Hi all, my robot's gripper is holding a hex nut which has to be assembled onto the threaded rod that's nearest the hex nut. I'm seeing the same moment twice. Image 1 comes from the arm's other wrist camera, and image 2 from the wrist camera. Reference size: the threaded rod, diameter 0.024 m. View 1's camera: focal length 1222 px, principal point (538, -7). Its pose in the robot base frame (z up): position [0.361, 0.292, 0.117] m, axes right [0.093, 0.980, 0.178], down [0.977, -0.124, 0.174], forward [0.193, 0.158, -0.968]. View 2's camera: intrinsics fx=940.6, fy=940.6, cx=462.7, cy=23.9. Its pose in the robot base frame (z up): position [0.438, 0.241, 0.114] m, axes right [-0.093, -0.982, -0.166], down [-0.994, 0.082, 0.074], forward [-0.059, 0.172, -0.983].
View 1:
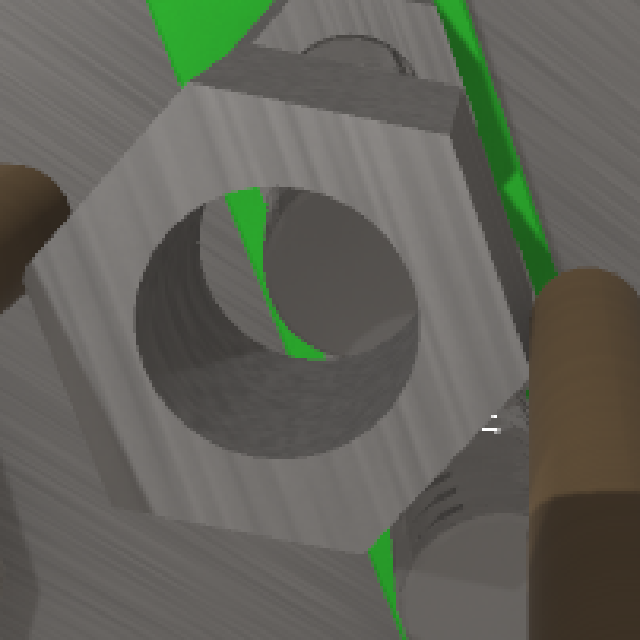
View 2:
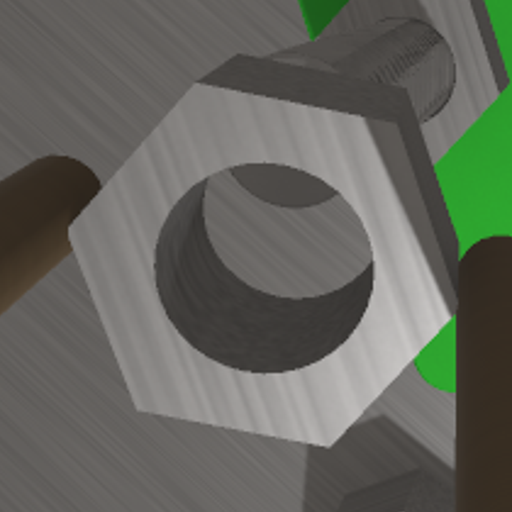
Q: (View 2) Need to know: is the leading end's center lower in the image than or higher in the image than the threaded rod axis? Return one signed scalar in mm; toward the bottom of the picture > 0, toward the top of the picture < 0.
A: +8.0

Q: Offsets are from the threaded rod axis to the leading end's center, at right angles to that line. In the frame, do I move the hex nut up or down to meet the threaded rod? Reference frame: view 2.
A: up

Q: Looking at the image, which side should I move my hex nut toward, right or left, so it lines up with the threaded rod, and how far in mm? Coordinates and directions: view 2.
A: Left, 5.4 mm

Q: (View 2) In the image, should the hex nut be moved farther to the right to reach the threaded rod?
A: No

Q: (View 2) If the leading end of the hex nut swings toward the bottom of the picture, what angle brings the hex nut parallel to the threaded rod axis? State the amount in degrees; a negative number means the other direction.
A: +3

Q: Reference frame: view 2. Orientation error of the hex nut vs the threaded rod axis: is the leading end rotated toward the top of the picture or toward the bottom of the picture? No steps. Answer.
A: Up

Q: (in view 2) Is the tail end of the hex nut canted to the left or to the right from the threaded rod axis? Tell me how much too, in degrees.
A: Right, 10°

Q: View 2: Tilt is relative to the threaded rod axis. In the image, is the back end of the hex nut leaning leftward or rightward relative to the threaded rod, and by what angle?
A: Rightward, 10°

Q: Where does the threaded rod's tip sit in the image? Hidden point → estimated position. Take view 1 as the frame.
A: (368, 267)

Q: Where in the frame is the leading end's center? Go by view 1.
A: (318, 245)

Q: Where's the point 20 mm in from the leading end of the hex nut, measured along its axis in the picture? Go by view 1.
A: (278, 323)

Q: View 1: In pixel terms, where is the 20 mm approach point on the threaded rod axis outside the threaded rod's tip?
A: (377, 347)

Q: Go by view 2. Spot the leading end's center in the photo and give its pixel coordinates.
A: (295, 210)

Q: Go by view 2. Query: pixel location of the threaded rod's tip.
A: (289, 132)

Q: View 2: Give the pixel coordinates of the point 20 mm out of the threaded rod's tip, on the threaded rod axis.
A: (233, 161)

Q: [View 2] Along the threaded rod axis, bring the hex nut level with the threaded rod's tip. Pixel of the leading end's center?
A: (325, 187)

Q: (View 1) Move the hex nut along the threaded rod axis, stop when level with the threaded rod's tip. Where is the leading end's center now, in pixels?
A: (318, 203)
